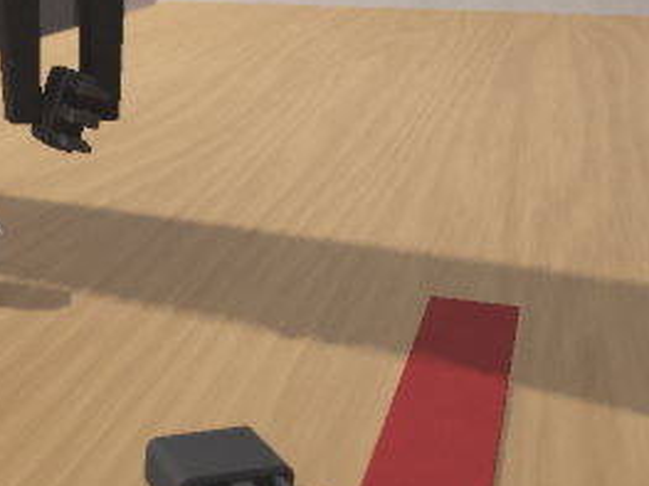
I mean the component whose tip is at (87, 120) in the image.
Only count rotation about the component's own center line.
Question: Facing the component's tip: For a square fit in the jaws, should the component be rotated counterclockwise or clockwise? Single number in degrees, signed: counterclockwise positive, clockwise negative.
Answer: 20

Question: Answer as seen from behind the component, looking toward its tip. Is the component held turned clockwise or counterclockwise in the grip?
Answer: counterclockwise

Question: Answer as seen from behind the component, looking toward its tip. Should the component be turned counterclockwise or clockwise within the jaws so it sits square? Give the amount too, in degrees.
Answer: 20° clockwise
